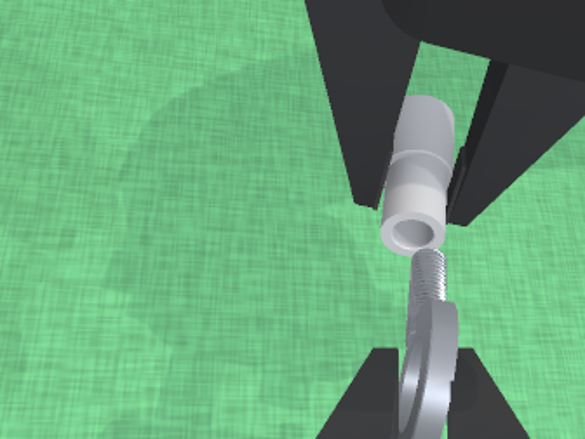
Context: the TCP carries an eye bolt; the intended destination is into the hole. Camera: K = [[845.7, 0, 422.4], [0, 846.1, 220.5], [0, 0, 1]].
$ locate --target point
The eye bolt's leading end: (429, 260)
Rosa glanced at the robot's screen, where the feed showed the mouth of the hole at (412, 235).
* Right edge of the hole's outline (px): (433, 236)
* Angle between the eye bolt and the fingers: 25 deg
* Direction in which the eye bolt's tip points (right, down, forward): [0.04, -0.61, 0.79]
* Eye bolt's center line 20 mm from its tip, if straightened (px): (425, 333)
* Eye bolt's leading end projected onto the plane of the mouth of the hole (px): (430, 241)

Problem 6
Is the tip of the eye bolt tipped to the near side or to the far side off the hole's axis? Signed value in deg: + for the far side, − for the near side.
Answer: 7

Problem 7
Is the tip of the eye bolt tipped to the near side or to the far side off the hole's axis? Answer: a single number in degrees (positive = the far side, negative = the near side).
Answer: 7

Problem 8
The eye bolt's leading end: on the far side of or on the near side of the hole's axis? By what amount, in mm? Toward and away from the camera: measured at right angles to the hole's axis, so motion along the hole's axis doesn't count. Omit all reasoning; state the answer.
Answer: Far side, 1.7 mm
